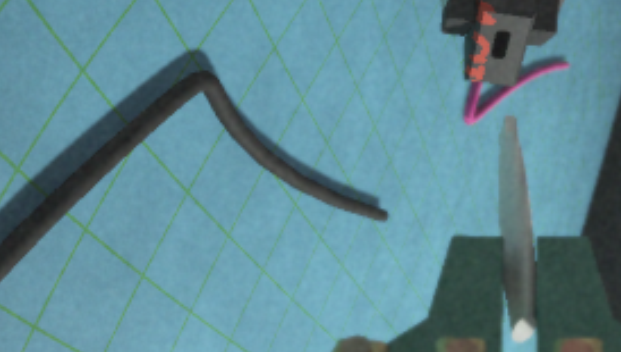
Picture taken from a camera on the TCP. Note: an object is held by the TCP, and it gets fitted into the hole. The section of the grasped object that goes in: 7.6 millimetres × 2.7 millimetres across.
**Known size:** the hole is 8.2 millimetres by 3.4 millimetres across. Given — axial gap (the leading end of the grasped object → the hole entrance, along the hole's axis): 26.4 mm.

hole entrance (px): (500, 44)
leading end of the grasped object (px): (507, 127)
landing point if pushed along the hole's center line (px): (501, 54)
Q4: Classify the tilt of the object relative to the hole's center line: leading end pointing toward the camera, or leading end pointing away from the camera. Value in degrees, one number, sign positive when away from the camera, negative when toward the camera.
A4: 0
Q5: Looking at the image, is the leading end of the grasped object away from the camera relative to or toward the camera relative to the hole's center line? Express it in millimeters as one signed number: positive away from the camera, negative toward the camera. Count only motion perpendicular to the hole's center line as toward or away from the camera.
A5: 3.1
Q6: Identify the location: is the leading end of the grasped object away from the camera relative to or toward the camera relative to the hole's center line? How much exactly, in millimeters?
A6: 3.1 mm away
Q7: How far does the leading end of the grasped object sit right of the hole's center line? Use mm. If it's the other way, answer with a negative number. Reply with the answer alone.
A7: 0.0
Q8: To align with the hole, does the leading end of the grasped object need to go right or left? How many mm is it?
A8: 0.0 mm
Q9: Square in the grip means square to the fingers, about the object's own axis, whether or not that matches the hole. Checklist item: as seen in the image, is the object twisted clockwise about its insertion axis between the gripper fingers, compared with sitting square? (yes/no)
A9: Yes
